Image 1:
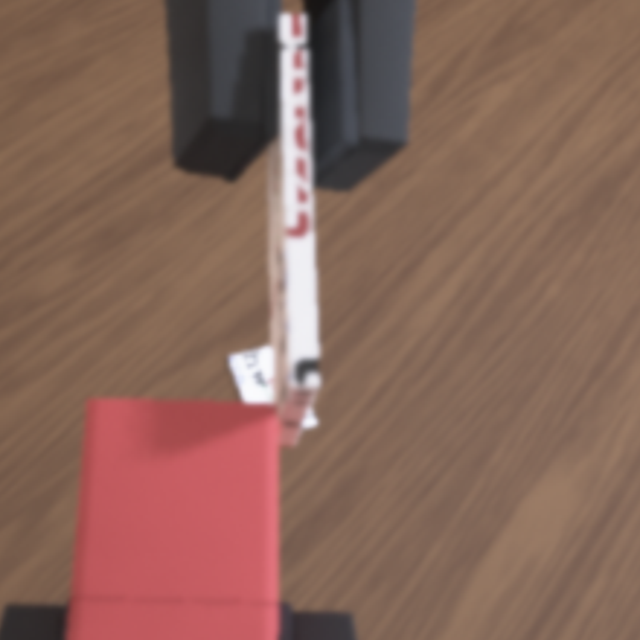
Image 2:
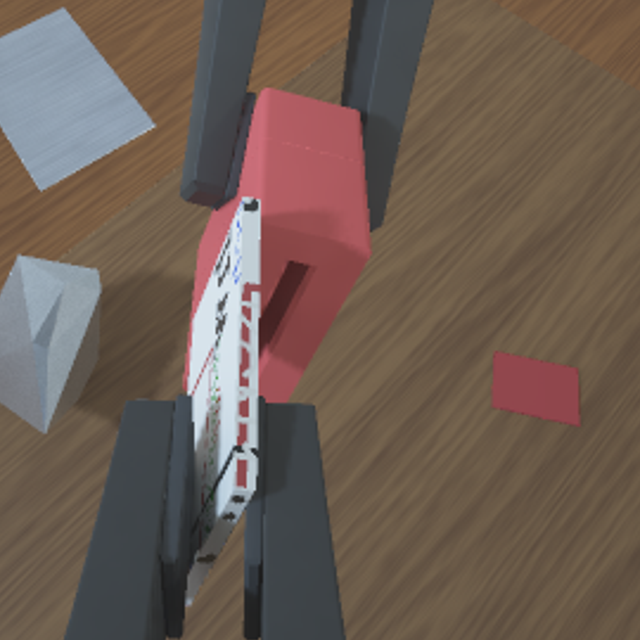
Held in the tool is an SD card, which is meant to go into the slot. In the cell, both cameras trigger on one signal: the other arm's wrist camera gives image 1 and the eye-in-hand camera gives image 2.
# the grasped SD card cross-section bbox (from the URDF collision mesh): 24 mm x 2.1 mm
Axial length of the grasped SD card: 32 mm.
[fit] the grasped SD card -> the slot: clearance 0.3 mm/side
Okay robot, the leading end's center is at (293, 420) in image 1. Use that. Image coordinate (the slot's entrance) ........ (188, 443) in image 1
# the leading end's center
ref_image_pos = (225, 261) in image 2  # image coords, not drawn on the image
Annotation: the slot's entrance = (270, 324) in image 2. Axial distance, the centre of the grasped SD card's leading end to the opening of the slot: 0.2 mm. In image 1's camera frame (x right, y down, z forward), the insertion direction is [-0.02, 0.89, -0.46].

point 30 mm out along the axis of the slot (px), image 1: (200, 142)
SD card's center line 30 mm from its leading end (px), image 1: (284, 97)
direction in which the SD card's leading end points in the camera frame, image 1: [0.00, 0.88, -0.47]
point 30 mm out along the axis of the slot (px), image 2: (262, 588)
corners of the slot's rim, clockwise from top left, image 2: (289, 264), (310, 268), (253, 379), (234, 375)
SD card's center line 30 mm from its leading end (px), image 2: (211, 528)
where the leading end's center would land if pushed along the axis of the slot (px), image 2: (225, 260)
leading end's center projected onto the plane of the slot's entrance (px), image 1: (293, 423)
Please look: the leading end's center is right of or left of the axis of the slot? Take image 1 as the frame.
right
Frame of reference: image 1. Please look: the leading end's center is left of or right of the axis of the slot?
right
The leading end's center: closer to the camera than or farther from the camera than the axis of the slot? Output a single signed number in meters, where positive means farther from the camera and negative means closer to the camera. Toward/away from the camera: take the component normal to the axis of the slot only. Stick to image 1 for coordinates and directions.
-0.0103
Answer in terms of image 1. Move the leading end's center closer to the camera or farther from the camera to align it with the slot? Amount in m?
farther, 0.0103 m
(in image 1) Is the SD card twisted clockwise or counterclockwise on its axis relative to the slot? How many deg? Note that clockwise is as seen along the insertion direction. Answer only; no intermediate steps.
counterclockwise, 1°
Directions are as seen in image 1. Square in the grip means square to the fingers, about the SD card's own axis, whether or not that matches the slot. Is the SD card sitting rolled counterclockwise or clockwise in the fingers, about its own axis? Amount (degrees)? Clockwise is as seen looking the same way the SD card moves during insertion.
clockwise, 15°
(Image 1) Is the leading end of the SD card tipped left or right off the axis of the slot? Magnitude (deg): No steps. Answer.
right, 1°
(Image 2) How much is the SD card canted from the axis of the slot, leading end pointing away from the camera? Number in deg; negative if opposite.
0
